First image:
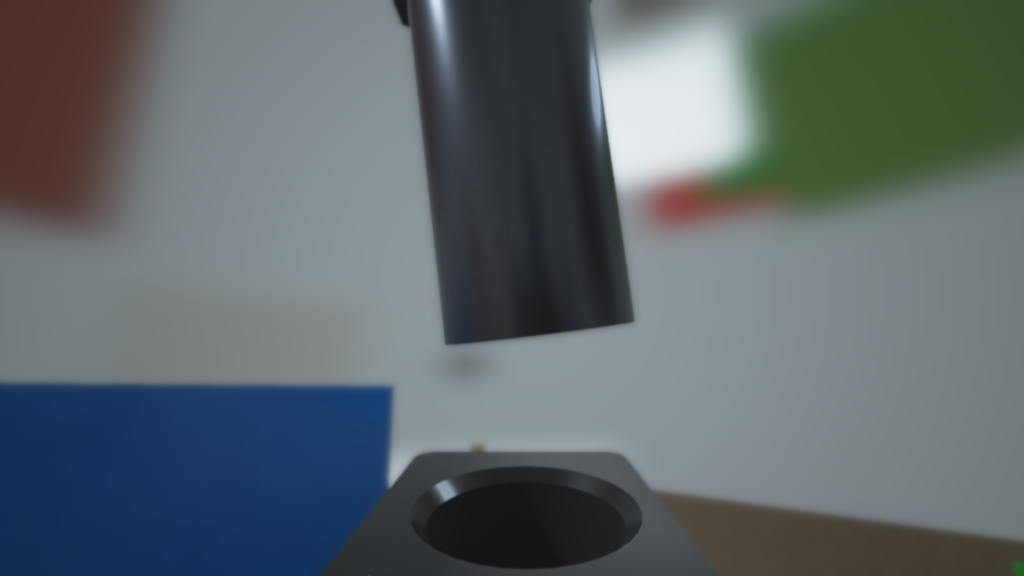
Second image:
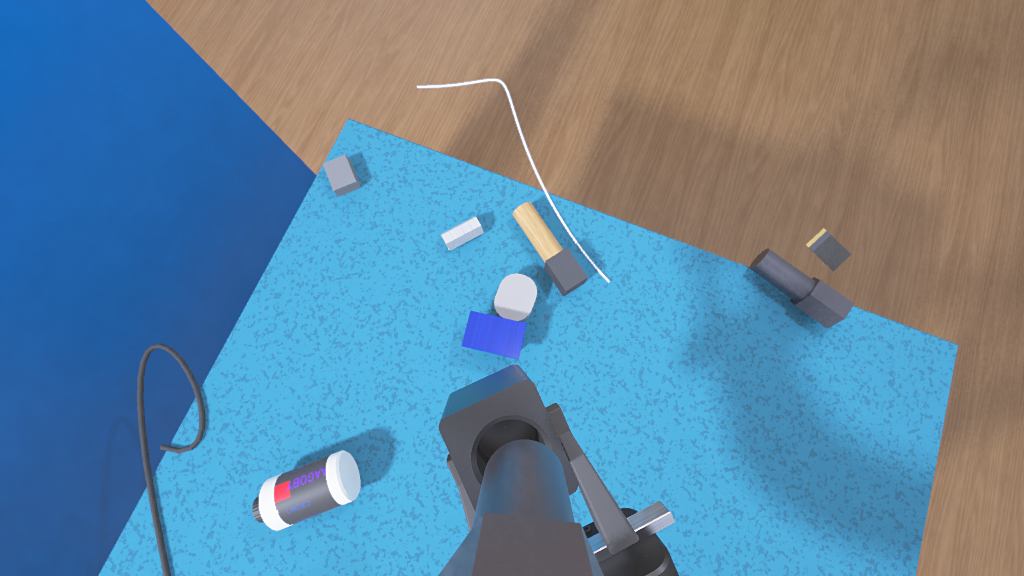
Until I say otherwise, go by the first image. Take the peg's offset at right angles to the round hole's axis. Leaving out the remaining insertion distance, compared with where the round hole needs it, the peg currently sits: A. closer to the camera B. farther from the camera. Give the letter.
A

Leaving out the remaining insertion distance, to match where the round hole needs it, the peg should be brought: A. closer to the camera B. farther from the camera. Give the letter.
B

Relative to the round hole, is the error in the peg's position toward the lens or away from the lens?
Toward the lens

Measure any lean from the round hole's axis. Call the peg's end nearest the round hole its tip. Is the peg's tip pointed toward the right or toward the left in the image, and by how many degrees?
Toward the right, 7°

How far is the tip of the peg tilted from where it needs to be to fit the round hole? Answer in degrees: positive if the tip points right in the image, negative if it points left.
+7°

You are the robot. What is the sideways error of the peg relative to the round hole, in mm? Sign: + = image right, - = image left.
+1.9 mm
